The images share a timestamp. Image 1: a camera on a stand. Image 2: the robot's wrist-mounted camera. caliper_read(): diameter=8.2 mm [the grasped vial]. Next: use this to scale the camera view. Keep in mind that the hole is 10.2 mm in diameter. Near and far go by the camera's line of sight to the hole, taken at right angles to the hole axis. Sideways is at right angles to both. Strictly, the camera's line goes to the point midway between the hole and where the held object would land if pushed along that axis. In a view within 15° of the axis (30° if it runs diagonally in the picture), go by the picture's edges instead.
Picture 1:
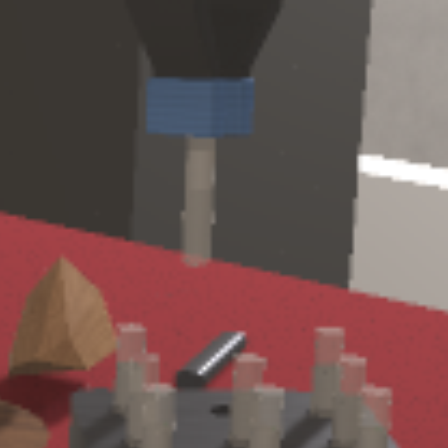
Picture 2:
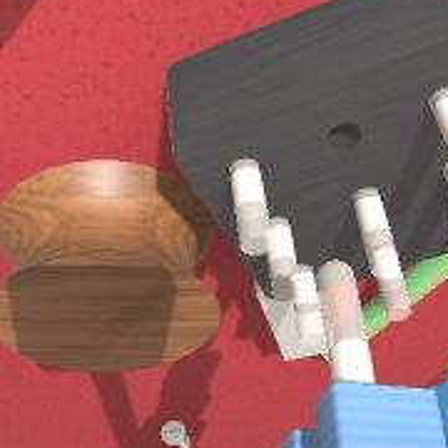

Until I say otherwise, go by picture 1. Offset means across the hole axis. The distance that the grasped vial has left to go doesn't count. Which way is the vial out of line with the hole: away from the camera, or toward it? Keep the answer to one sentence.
It is out of line away from the camera.
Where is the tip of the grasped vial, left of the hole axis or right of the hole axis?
Left
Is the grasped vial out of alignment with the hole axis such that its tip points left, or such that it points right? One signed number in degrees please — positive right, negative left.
1
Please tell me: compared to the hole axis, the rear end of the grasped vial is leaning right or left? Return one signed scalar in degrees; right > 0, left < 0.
-1
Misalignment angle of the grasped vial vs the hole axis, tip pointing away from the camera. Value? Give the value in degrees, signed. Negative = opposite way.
-7
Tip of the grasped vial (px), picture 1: [195, 266]
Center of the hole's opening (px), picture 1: [226, 411]
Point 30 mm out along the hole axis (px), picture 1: [233, 311]
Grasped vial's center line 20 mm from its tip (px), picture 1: [199, 197]
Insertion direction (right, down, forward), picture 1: [-0.04, 0.96, 0.28]
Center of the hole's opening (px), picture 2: [344, 136]
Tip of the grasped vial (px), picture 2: [332, 265]
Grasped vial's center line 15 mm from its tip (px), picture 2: [343, 320]
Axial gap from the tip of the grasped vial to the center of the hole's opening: 41.3 mm
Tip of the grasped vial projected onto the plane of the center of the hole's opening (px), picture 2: [300, 131]
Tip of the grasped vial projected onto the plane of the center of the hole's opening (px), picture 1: [187, 402]
